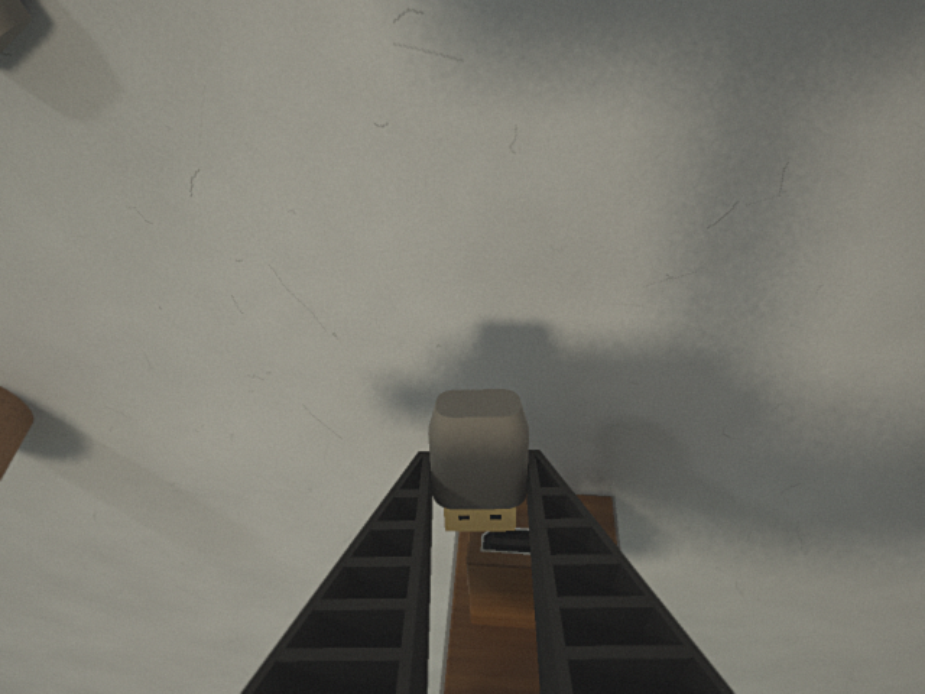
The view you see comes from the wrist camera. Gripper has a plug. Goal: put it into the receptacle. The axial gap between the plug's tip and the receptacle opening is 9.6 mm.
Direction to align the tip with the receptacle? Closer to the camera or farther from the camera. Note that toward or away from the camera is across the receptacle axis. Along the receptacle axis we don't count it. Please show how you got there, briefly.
Tip at (480, 523), receptacle at (517, 540)
Gap along the axis ≈ 9.6 mm
Pushed straight in, it lands at (480, 544)
Its miss has a component of 5.1 px closer to the camera
Scale that way ≈ 4.46 px/mm
Offset = 5.1 / 4.46 = 1.1 mm
So: Farther

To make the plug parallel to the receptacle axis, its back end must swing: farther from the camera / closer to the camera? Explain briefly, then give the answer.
If it were straight, the plug would be seen about 27° from end-on
It's seen about 40° from end-on
Its back end leans 40 - 27 = 13° farther from the camera, so its tip points closer to the camera
So: Closer

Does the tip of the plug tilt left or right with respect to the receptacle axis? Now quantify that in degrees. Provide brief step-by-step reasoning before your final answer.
Tip at (480, 523)
30 mm back along its center line: (478, 406)
If it were straight, that would be at (477, 436)
The difference has a component of 0.8 px left
At about 5.91 px/mm, that's 0.8 / 5.91 = 0.1 mm
Its back end leans asin(0.1 / 30) = 0° that way
So: 0 degrees

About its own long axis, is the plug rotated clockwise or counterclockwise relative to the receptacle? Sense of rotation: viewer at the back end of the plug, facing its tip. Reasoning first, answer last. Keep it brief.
Across its tip, its midline runs from (445, 523) to (514, 522)
Matched to the receptacle, that would run from (445, 521) to (514, 524)
So it's rolled about 5° counterclockwise
So: Counterclockwise

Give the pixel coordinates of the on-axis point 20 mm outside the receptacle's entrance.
(520, 493)

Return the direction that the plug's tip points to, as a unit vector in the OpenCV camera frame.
[0.03, 0.84, 0.54]

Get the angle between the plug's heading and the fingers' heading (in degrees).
99 degrees
